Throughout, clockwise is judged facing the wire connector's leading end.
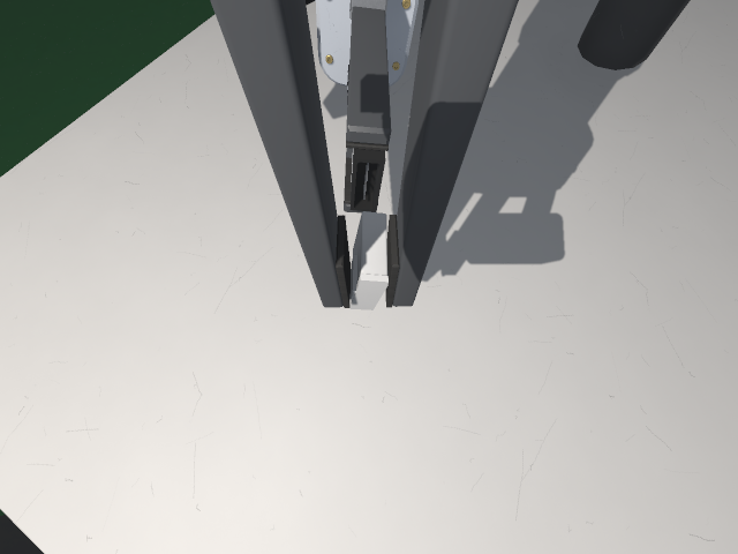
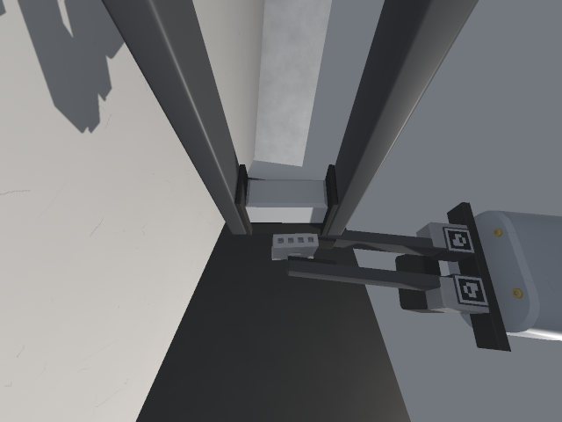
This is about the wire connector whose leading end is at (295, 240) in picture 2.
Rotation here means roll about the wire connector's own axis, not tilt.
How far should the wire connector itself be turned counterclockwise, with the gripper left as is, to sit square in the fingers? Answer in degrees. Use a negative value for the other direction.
-9.5
